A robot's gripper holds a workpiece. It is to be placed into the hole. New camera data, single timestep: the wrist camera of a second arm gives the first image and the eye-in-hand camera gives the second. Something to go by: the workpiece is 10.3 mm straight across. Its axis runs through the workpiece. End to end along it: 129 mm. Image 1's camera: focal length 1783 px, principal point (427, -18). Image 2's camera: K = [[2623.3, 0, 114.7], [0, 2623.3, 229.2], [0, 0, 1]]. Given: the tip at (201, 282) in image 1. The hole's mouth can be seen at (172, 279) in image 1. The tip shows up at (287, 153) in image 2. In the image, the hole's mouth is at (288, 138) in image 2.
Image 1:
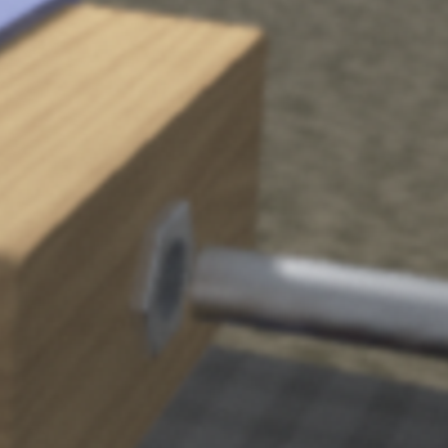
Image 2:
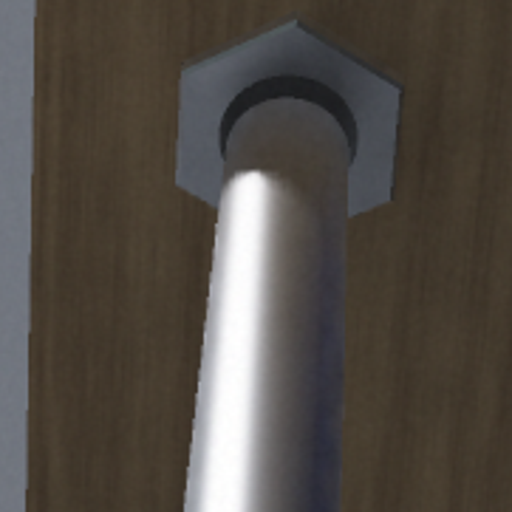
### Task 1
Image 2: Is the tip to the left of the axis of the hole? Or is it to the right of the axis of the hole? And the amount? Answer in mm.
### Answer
0.0 mm
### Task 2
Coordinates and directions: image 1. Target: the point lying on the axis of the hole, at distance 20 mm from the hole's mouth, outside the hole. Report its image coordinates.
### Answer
(314, 302)
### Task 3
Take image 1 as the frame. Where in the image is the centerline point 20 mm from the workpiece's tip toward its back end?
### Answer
(344, 305)
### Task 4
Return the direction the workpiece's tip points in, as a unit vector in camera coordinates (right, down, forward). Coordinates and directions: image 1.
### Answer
[-0.98, -0.13, 0.16]
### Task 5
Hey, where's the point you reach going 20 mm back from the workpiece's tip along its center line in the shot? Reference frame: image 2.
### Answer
(279, 269)
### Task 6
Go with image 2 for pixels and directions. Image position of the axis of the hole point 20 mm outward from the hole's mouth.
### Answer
(280, 251)
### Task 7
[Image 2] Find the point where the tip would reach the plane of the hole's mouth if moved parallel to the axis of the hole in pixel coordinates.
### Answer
(288, 132)
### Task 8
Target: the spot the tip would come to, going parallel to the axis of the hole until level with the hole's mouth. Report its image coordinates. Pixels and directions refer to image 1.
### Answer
(173, 277)
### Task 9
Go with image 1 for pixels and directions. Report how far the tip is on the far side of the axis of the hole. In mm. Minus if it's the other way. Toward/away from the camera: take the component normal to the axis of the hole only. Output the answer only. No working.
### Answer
0.5
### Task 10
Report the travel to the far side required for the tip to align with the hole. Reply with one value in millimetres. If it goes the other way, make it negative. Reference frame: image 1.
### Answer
-0.5
